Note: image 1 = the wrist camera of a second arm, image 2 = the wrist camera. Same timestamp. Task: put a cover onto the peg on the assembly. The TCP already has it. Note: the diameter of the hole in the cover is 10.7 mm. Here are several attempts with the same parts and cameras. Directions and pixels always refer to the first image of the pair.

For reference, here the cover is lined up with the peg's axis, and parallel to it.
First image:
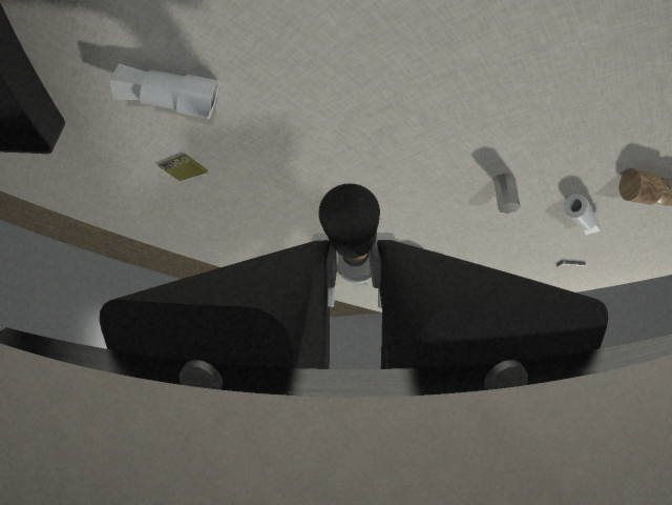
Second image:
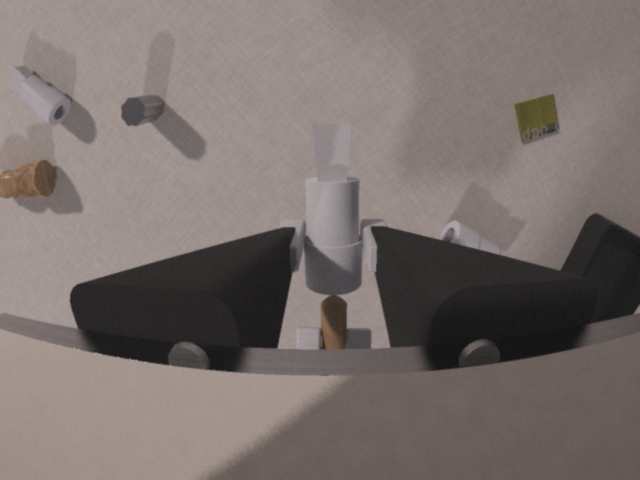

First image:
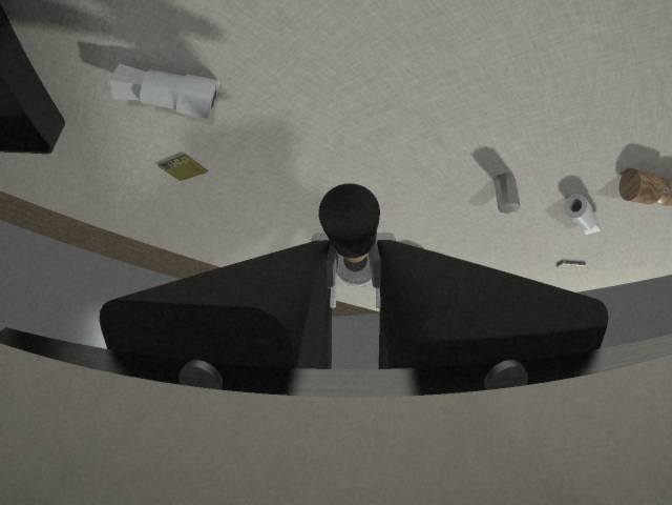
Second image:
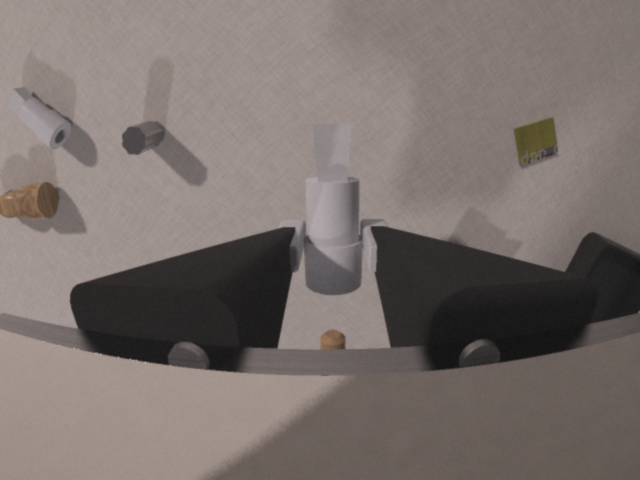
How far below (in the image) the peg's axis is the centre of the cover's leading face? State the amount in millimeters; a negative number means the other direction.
0

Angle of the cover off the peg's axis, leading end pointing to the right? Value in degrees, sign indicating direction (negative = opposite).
0
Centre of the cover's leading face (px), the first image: (355, 259)

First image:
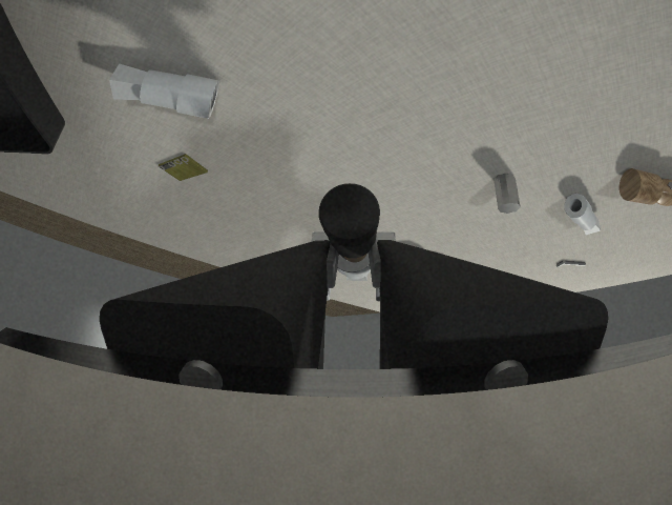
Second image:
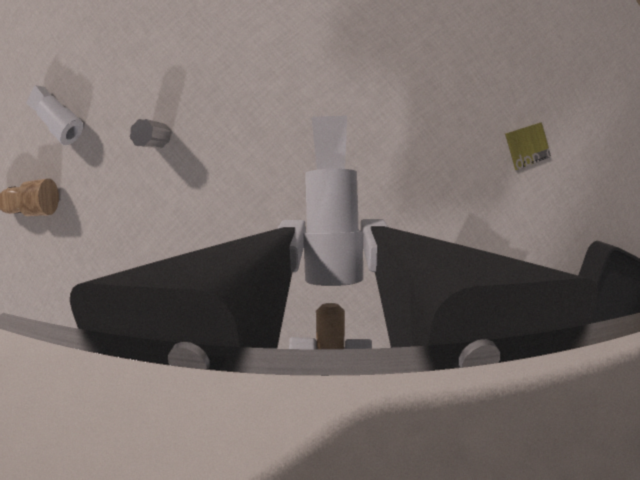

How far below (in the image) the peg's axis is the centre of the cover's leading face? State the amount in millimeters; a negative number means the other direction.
-3

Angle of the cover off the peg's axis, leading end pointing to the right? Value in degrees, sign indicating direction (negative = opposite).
-1
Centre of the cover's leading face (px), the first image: (351, 248)

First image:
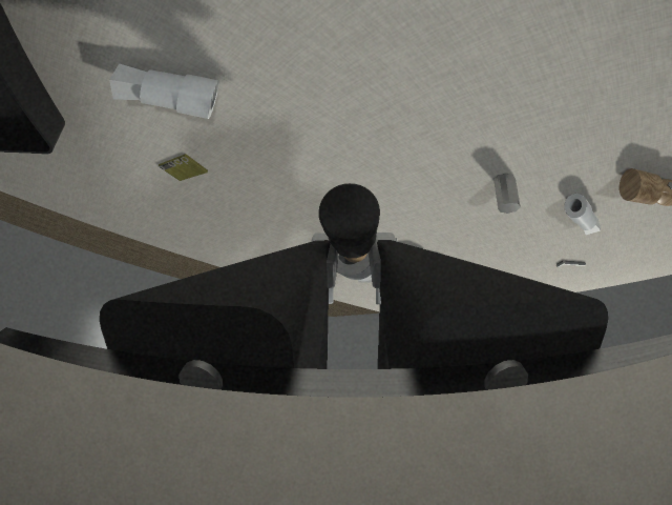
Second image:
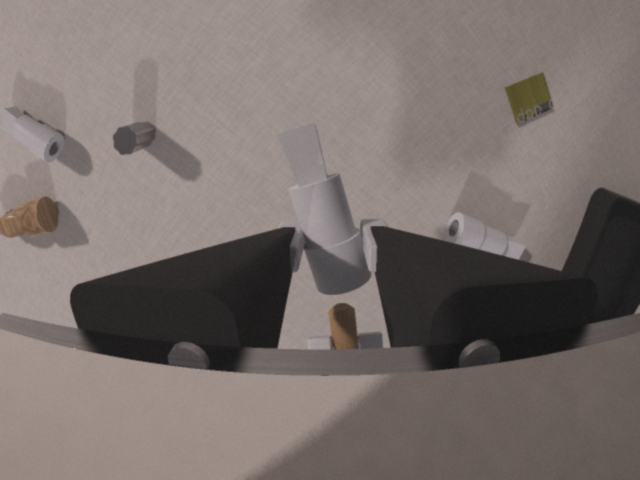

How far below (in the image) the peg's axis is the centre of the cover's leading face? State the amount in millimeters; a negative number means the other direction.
-1

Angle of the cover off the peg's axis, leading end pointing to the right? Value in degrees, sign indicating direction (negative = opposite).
-9
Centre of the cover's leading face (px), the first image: (349, 251)

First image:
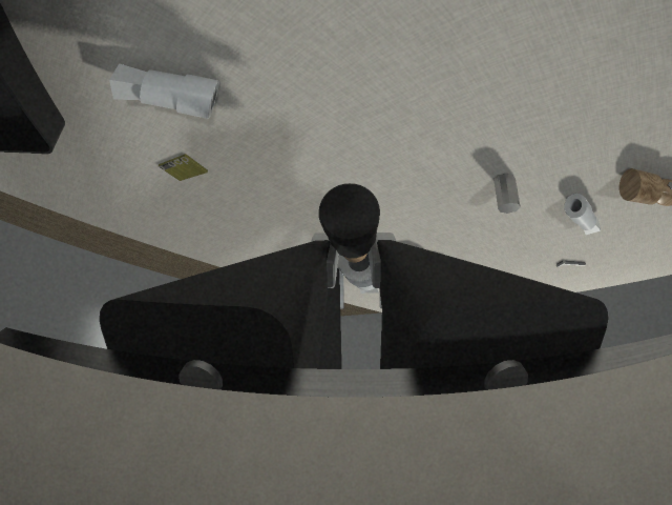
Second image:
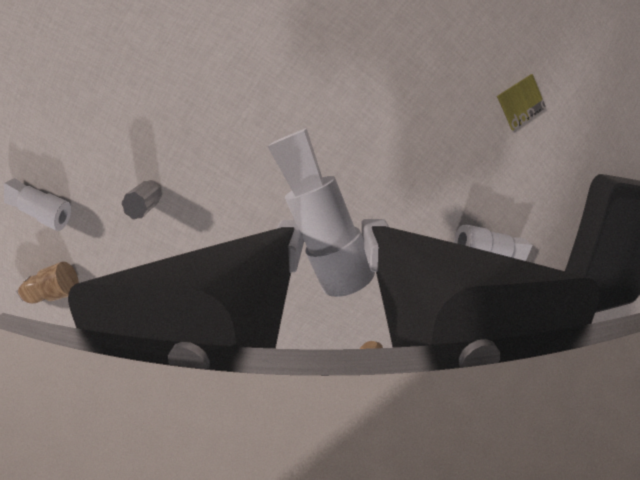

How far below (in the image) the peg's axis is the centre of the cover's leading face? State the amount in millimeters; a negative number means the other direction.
-1

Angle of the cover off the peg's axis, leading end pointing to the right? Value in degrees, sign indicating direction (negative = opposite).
-6
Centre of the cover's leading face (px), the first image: (359, 260)
